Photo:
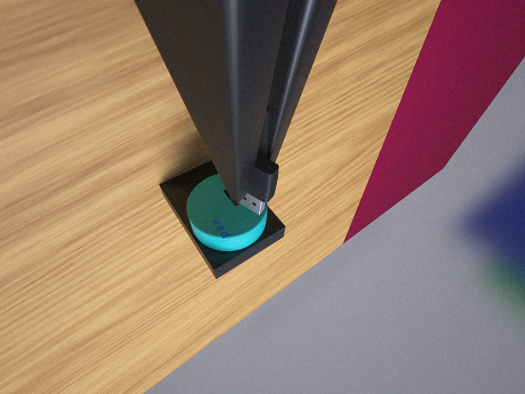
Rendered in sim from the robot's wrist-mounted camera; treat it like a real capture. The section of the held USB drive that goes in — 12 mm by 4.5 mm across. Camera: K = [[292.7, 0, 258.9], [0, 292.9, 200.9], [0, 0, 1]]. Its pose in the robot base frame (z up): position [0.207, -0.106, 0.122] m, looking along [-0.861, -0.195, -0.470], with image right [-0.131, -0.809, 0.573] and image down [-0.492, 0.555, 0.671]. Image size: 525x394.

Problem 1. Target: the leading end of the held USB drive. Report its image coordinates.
(251, 206)
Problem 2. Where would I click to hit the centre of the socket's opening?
(233, 196)
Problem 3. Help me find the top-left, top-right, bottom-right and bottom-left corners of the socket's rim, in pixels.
(223, 190), (230, 186), (243, 202), (235, 206)
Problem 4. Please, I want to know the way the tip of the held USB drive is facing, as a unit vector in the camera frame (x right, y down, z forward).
[-0.10, 0.63, 0.77]
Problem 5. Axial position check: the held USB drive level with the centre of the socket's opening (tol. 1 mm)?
No
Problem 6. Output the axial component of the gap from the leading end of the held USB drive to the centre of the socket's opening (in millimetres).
8
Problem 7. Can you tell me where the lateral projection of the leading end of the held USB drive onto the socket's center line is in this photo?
(232, 186)
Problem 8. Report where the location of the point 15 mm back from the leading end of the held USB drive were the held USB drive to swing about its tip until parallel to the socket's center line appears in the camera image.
(251, 185)
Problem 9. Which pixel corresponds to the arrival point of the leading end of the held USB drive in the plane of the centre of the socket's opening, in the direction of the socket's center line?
(251, 215)
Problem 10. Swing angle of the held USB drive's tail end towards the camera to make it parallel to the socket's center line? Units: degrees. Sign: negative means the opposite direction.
2.9
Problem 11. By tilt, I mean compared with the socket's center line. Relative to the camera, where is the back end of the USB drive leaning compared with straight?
Away from the camera
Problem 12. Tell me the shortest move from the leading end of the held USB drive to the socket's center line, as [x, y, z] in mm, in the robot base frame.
[0.2, 1.1, -15.0]
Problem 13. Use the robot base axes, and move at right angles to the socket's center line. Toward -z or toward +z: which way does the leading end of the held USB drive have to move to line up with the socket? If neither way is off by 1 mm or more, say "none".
-z
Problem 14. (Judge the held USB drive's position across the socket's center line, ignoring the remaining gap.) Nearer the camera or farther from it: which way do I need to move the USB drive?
Farther from it.
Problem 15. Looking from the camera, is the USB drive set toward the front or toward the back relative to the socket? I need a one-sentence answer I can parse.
It is set toward the front.
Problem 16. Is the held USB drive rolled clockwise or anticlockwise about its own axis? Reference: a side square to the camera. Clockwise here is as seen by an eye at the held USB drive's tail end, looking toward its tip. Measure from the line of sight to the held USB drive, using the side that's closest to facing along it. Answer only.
Clockwise
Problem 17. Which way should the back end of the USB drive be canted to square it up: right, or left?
It should be canted left.
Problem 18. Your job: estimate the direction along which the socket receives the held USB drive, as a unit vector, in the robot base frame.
[-0.98, 0.19, 0.00]
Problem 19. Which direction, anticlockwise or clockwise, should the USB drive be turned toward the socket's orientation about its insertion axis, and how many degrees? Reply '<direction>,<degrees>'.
clockwise,21.3
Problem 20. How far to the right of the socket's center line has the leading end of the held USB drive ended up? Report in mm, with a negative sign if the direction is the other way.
9
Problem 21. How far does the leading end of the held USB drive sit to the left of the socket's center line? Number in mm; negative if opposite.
-9
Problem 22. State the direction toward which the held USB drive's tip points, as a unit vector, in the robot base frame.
[-0.96, 0.28, 0.00]
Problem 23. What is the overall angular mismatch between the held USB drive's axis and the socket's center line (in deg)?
5.6
